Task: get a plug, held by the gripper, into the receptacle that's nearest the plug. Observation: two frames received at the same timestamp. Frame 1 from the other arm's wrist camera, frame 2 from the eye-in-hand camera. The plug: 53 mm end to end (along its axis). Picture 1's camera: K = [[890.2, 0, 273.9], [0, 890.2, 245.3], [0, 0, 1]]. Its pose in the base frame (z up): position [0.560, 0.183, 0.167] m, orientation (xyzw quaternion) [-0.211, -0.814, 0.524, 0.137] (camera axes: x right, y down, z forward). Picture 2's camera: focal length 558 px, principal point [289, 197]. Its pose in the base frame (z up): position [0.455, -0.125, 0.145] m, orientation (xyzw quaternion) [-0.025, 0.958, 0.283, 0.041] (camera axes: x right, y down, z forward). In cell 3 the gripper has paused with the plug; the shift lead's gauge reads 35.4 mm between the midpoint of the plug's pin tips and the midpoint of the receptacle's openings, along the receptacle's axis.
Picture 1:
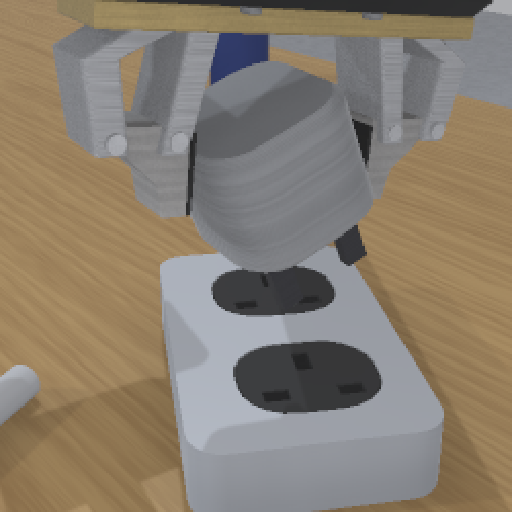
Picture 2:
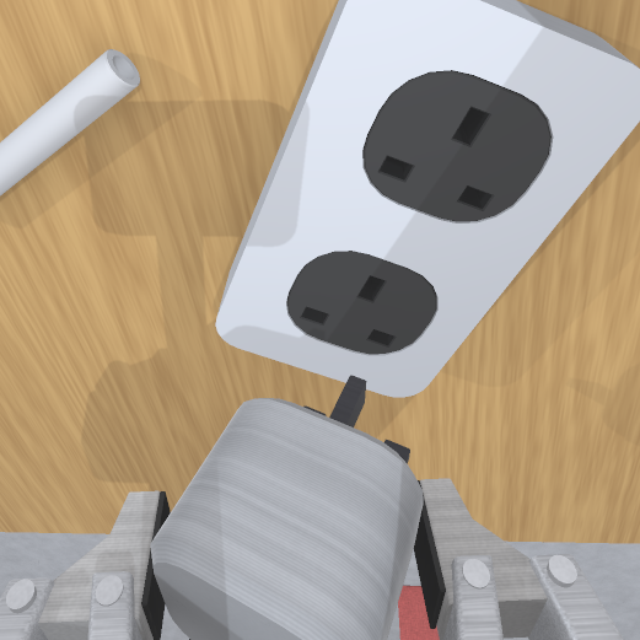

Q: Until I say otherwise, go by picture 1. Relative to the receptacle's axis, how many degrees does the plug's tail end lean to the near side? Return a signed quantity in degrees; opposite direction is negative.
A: 14
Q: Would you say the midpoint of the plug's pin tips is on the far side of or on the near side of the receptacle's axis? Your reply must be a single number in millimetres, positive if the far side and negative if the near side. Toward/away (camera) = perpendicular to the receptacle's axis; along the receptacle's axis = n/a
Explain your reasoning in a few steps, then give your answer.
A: Picture 1: leading end at [303, 267], receptacle at [307, 374]
Picture 2: leading end at [357, 406], receptacle at [360, 306]
Let g be the gap along the axis, d the offset away from picture 1's camera, and s the offset to the right in picture 1
s ≈ -1.6 mm
In picture 1 it looks 29.7 mm out along the axis: 0.84 g + 0.54 d = 29.7
In picture 2 it looks 23.9 mm out along the axis: 0.69 g - 0.57 d + 0.44 s = 23.9
Solving: g = 35.5 mm, d = -0.2 mm
So: -0.2
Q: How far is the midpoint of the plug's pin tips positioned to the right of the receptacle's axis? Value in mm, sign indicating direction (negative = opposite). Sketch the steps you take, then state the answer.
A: Leading end at [303, 267], receptacle at [307, 374]
Gap along the axis ≈ 35.4 mm
Pushed straight in, it lands at [301, 374]
Its miss has a component of 5.5 px left
Scale that way ≈ 3.37 px/mm
Offset = 5.5 / 3.37 = 1.6 mm
So: -1.6
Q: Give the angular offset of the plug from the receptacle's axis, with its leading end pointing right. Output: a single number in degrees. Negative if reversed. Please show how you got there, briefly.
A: Leading end at [303, 267]
50 mm back along its center line: [248, 116]
If it were straight, that would be at [306, 91]
The difference has a component of 56.1 px left
At about 3.96 px/mm, that's 56.1 / 3.96 = 14.2 mm
Its tail end leans asin(14.2 / 50) = 16° that way, so its leading end points right
So: 16
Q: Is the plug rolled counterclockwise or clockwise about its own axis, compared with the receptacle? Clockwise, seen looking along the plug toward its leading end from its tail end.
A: counterclockwise
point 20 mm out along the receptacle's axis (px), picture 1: [308, 315]
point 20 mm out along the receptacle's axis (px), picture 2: [362, 359]
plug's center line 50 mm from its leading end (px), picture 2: [255, 629]
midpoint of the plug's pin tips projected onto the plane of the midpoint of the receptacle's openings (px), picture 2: [356, 304]
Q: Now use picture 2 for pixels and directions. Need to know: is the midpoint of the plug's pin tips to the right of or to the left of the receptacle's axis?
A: left
